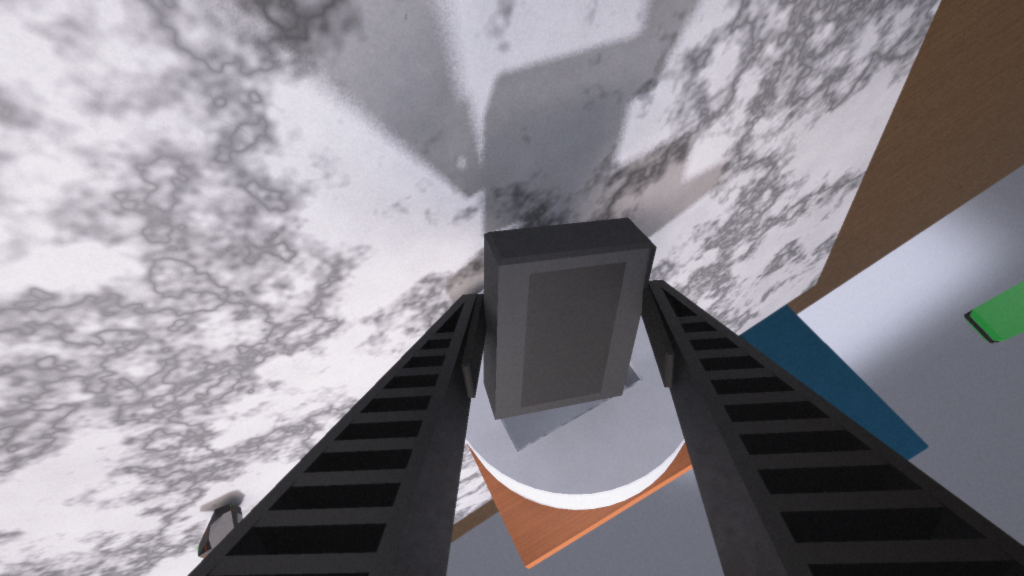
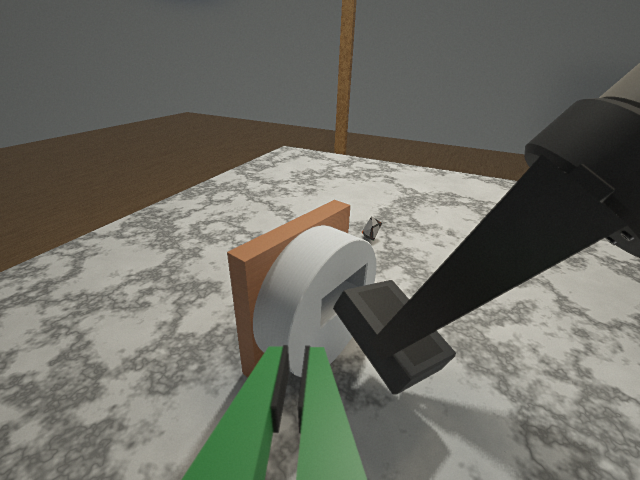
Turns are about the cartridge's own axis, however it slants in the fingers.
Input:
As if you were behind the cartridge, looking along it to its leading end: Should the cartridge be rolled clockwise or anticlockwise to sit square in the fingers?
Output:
Clockwise
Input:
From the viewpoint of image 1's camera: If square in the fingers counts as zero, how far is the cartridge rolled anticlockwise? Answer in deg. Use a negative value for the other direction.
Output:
+18
